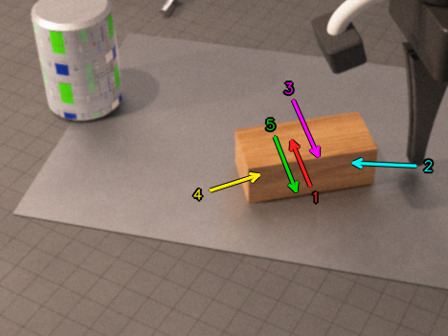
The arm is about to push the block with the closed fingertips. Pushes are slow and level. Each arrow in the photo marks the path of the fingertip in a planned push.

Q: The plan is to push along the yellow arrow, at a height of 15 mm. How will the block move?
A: It slides along with almost no turn.
